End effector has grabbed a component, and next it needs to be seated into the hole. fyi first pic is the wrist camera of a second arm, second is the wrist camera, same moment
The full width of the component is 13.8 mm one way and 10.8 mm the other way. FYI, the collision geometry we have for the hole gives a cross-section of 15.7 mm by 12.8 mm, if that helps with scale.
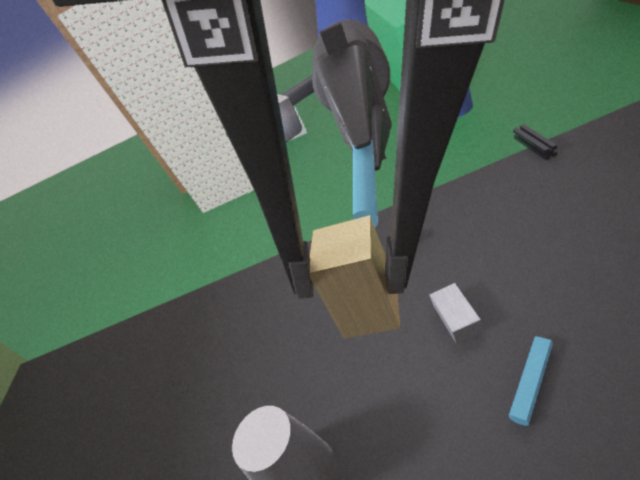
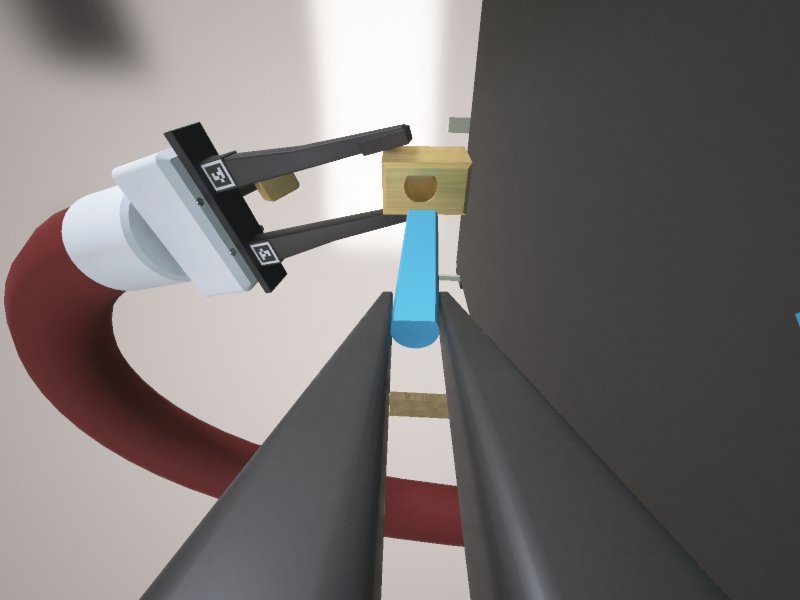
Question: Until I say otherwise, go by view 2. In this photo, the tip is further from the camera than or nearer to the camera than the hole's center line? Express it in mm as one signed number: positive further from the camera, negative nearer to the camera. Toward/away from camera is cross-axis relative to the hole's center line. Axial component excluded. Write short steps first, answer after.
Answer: View 2: tip at (422, 218), hole at (421, 186)
View 1: tip at (363, 221), hole at (350, 252)
Let g be the gap along the axis, d the offset away from view 2's camera, and s the offset to the right in view 2
s ≈ -0.9 mm
In view 2 it looks 13.3 mm out along the axis: 0.35 g + 0.94 d + 0.01 s = 13.3
In view 1 it looks 15.5 mm out along the axis: 0.66 g + 0.17 d - 0.73 s = 15.5
Solving: g = 20.8 mm, d = 6.4 mm
=> +6.4
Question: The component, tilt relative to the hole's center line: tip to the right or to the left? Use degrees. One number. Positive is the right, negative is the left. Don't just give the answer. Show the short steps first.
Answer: Tip at (422, 218)
50 mm back along its center line: (417, 286)
If it were straight, that would be at (428, 285)
The difference has a component of 11.0 px to the left
At about 3.07 px/mm, that's 11.0 / 3.07 = 3.6 mm
Its rear end leans asin(3.6 / 50) = 4° that way, so its tip points to the right
=> +4
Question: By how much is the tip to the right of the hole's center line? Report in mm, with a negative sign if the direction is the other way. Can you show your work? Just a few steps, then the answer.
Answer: Tip at (422, 218), hole at (421, 186)
Gap along the axis ≈ 21.0 mm
Pushed straight in, it lands at (420, 199)
Its miss has a component of 1.9 px to the left
Scale that way ≈ 2.08 px/mm
Offset = 1.9 / 2.08 = 0.9 mm
=> -0.9
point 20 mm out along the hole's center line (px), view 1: (351, 226)
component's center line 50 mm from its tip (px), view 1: (362, 164)
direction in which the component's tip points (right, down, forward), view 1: [-0.05, 0.68, -0.73]
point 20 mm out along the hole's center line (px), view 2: (422, 203)
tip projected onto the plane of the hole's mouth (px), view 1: (364, 249)
